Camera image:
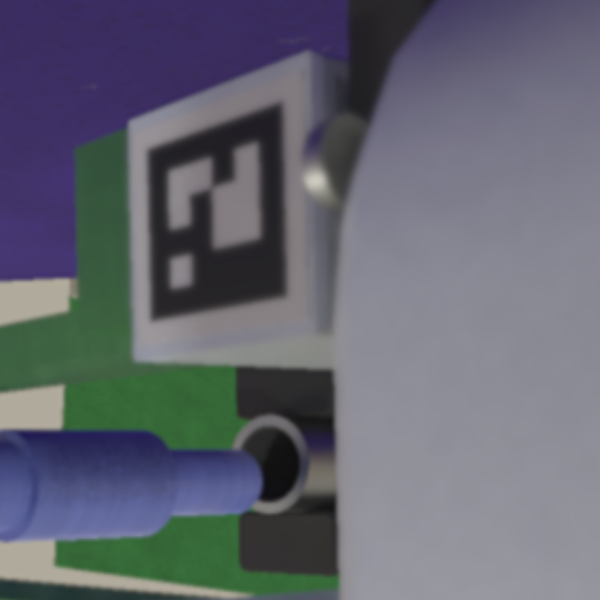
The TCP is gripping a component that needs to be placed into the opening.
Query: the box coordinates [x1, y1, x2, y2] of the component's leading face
[215, 450, 261, 511]
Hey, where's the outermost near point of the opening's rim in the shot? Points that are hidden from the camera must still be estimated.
(298, 463)
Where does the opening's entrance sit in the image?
(268, 464)
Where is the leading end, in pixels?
(237, 481)
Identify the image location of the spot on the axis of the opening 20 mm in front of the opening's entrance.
(180, 464)
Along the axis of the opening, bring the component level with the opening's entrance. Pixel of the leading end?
(270, 480)
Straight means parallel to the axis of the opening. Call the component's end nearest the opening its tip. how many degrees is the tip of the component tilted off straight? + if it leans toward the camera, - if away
+3°
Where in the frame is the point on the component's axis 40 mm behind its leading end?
(33, 485)
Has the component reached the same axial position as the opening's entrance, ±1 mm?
no
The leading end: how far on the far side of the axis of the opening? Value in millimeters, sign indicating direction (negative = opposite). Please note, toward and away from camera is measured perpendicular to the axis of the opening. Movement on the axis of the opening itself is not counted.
0
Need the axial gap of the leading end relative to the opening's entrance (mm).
8 mm
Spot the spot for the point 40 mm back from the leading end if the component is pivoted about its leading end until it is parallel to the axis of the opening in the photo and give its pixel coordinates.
(42, 484)
